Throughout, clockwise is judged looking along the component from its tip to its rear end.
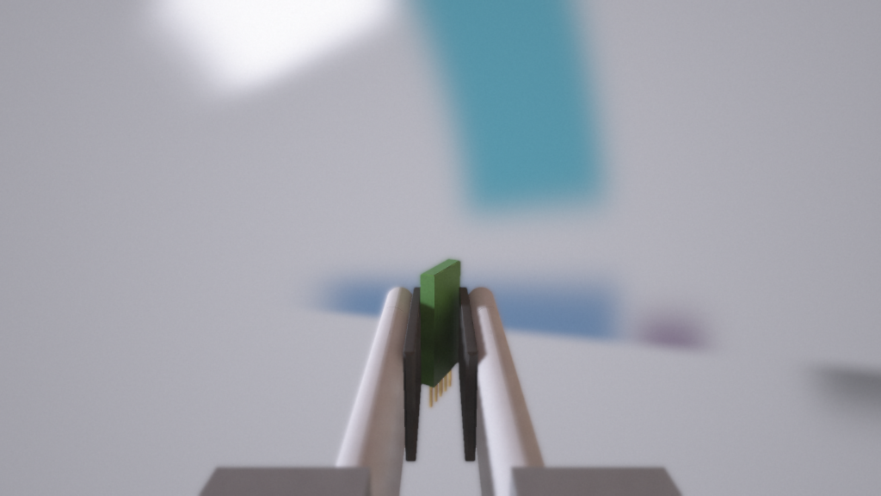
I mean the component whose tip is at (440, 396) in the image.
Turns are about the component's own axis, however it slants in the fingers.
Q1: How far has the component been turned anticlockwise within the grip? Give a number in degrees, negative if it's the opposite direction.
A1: 27.3
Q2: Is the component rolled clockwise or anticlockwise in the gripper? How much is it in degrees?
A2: Anticlockwise, 27.3°
